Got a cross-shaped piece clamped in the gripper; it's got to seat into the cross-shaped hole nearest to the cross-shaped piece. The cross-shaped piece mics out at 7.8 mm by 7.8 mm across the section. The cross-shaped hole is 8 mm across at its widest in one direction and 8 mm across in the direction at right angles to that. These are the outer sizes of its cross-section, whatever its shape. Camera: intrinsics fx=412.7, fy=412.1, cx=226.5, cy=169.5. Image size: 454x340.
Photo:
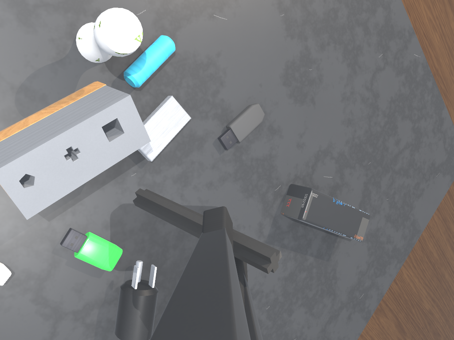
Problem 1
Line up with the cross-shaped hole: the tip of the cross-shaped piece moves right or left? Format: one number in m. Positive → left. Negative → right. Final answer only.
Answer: 0.0031

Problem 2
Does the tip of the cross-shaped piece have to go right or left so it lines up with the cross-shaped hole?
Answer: left

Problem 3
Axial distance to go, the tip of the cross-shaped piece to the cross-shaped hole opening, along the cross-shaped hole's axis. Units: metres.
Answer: 0.0702 m

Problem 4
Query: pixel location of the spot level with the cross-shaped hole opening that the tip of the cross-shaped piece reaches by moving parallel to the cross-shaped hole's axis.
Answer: (77, 150)

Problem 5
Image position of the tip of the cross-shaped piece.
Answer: (140, 197)

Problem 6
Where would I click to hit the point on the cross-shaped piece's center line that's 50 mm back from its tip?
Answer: (232, 242)

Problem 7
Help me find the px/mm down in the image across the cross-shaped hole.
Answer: 1.8

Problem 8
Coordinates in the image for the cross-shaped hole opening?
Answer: (72, 154)

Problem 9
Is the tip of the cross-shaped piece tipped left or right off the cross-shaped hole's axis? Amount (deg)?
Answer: left, 10°

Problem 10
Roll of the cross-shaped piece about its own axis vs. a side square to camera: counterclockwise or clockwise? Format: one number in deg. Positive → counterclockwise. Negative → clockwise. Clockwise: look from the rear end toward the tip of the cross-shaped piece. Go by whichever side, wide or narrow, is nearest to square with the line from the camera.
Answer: -29
